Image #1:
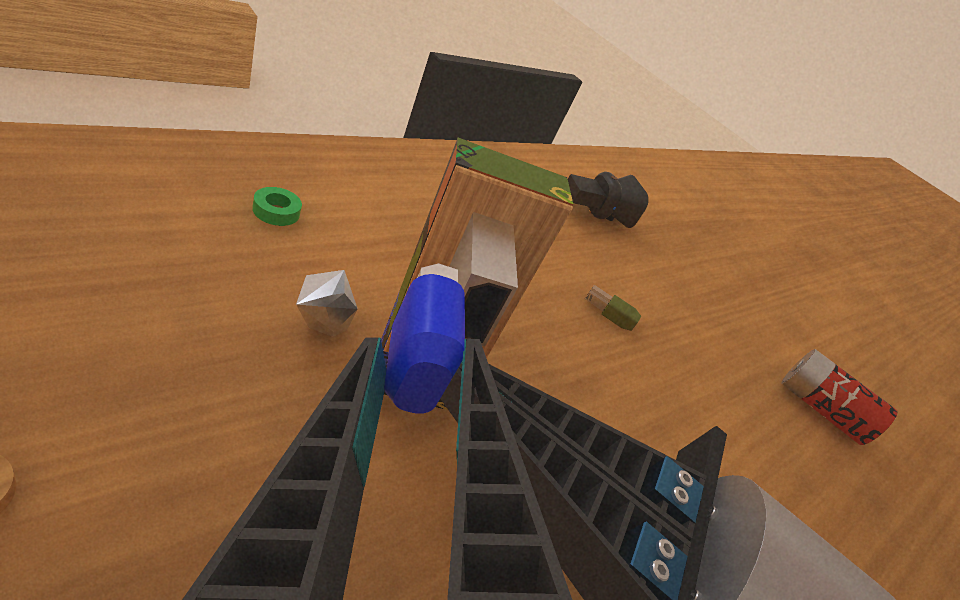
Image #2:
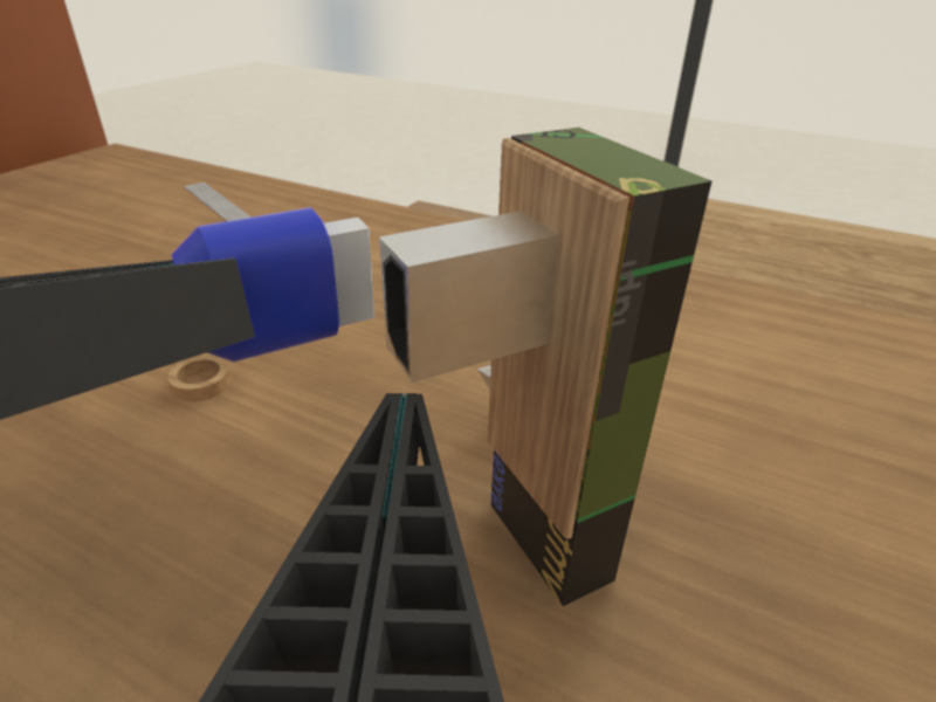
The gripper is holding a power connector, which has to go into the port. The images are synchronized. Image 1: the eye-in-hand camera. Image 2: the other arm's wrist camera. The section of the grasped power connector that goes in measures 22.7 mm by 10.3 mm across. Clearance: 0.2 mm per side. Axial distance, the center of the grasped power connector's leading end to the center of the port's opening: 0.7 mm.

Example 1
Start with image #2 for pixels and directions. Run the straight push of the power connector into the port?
Not yet. Turn the power connector 2° counterclockwise, as seen from its tail end. Move the power connector 1.1 cm down in the image and 1.4 cm closer to the camera. Then guide it straight in.
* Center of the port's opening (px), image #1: (478, 312)
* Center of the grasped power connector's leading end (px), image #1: (428, 291)
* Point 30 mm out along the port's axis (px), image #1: (477, 384)
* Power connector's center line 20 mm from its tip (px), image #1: (425, 337)
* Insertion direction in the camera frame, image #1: [0.01, -0.65, 0.76]
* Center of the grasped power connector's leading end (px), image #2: (363, 265)
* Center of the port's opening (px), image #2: (396, 311)
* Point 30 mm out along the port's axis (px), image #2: (250, 345)
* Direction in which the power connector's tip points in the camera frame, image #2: [0.87, -0.26, 0.42]
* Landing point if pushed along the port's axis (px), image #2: (366, 264)
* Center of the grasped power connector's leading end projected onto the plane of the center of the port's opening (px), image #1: (429, 289)

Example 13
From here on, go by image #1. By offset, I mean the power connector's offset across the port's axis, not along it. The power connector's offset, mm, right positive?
-16 mm

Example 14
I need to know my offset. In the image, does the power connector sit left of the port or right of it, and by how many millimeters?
Left of it, 16 mm
